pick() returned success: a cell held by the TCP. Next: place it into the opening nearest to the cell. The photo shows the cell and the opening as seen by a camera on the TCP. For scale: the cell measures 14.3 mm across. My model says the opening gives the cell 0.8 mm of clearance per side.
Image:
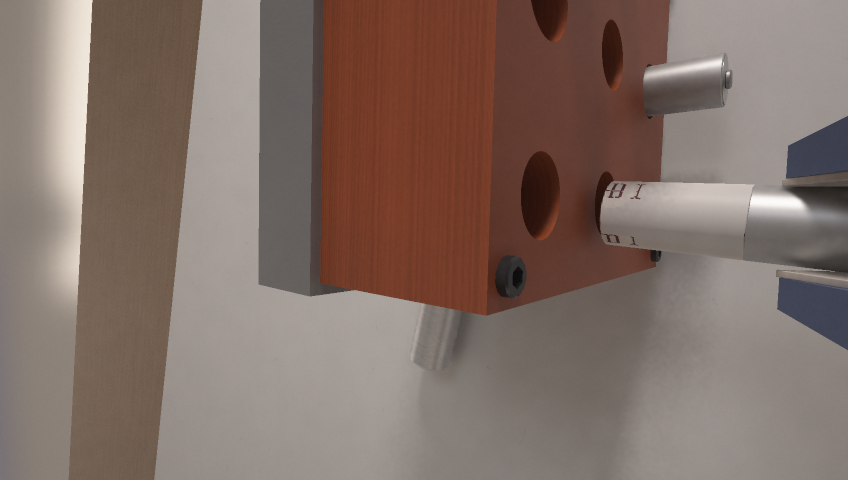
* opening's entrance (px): (606, 204)
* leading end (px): (609, 212)
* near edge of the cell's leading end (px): (598, 213)
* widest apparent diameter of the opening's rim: 66 px
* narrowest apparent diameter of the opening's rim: 21 px
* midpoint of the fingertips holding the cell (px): (818, 229)
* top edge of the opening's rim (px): (607, 171)
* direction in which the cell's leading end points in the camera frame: [-0.75, -0.11, 0.65]
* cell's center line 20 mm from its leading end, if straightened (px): (716, 213)
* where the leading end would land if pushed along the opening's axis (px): (596, 212)
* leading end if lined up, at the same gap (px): (619, 204)
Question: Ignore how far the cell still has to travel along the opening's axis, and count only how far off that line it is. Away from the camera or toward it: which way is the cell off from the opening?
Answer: toward
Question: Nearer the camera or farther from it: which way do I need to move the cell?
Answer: Farther from it.
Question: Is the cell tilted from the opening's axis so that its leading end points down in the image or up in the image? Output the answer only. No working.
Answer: up
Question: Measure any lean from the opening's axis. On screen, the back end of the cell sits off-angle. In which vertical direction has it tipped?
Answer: Down
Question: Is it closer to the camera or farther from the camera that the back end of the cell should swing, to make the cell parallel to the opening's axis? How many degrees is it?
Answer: 0.4 degrees farther
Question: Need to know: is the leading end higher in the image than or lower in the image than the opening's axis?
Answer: lower
